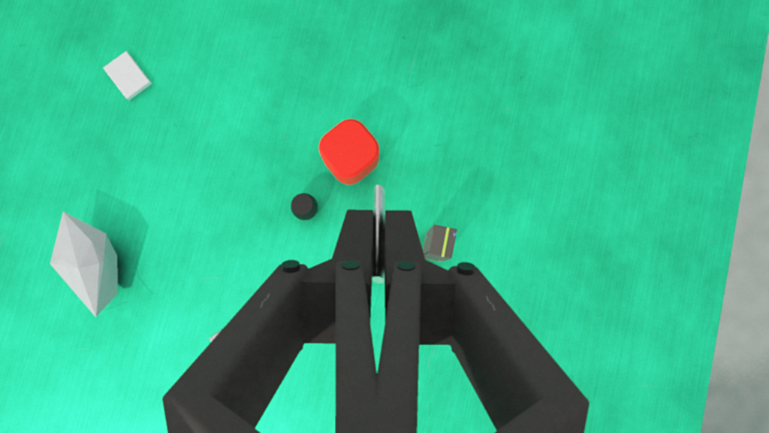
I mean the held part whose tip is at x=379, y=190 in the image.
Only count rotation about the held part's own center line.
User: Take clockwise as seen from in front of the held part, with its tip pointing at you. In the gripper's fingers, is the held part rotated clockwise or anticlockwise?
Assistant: clockwise
